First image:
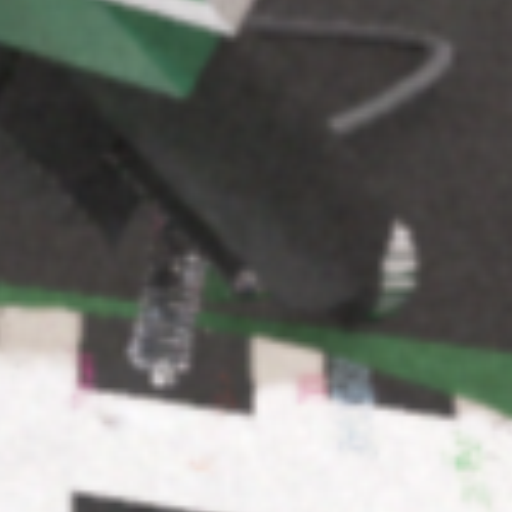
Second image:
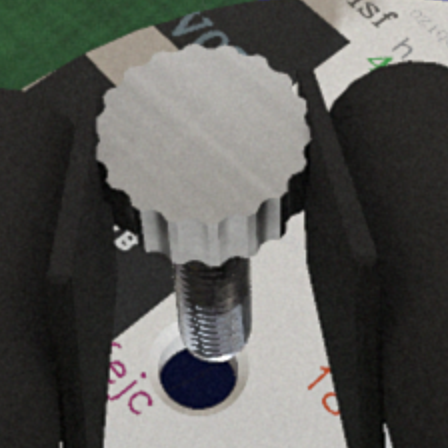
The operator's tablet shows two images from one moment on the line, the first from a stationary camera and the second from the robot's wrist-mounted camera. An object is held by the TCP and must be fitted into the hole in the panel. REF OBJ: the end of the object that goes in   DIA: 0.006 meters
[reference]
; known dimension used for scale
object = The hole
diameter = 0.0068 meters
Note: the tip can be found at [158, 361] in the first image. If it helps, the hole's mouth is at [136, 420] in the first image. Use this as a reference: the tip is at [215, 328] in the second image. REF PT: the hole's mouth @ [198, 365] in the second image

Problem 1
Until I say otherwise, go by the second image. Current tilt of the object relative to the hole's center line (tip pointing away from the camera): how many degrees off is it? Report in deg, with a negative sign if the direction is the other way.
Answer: -3

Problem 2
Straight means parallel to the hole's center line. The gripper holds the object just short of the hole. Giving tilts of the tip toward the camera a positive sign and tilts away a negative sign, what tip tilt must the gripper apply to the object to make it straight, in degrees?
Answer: -3°

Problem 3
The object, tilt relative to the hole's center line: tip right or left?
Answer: Right

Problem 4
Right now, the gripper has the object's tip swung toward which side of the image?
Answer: Right

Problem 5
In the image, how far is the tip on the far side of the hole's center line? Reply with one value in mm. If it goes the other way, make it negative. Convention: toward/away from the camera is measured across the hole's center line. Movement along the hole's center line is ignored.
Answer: 0.1

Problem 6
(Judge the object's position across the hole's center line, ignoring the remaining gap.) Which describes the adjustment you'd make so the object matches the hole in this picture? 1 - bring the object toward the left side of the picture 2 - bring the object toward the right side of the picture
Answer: 1

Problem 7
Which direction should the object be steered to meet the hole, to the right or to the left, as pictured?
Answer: It should be steered to the left.
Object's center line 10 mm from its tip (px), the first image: [175, 268]
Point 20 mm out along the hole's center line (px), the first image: [171, 240]
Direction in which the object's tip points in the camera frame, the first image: [-0.10, 0.94, 0.33]
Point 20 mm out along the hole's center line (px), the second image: [201, 250]
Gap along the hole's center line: 7.1 mm
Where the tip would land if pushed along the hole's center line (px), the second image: [213, 365]
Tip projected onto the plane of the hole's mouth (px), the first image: [145, 424]

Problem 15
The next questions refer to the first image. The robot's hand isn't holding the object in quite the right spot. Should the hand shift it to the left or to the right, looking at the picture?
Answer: It should shift it to the left.

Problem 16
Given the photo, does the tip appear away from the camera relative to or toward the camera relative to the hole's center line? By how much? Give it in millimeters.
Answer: Toward, 0.8 mm

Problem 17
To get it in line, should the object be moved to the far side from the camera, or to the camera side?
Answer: To the far side from the camera, 0.8 mm.
